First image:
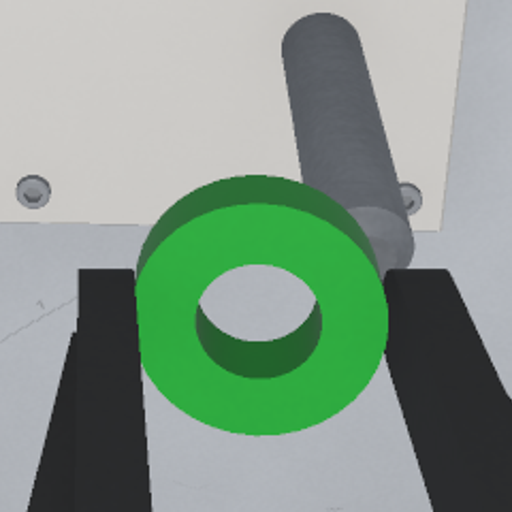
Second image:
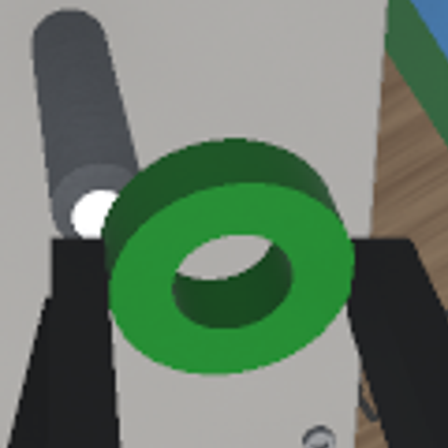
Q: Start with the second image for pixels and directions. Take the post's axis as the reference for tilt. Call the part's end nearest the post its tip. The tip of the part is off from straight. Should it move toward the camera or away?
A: away

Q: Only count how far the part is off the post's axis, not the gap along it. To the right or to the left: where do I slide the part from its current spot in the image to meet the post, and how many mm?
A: To the left, 10.5 mm
